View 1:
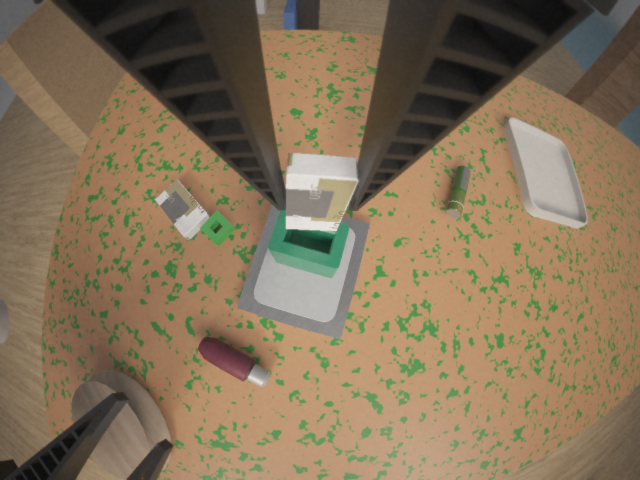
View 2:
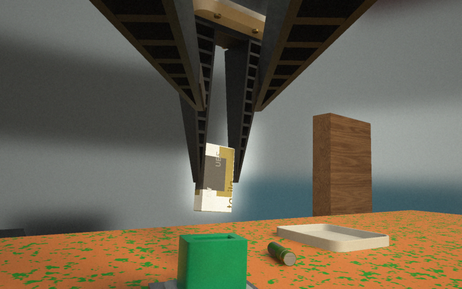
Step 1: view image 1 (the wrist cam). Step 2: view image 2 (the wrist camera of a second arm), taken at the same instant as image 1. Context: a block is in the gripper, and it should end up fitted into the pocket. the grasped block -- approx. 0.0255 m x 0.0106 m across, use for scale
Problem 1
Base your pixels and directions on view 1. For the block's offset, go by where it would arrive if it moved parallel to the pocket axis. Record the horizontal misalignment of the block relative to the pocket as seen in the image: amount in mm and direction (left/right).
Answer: 1.0 mm right
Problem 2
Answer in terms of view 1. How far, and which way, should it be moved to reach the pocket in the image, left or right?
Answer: 1.0 mm left
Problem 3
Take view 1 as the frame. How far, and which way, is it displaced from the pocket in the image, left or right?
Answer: 1.0 mm right
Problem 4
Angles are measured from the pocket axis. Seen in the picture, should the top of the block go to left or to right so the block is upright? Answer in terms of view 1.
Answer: left
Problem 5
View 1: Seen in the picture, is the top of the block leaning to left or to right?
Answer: right
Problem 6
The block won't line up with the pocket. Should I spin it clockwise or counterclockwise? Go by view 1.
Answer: Spin it 15° clockwise.
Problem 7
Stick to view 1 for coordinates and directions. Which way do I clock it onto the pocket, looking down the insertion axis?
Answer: Clockwise
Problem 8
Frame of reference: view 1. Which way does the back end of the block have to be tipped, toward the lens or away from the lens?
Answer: Toward the lens
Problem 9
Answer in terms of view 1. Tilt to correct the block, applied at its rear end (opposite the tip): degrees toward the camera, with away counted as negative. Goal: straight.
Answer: 4°
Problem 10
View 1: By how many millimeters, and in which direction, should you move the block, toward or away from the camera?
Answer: 3.3 mm toward the camera
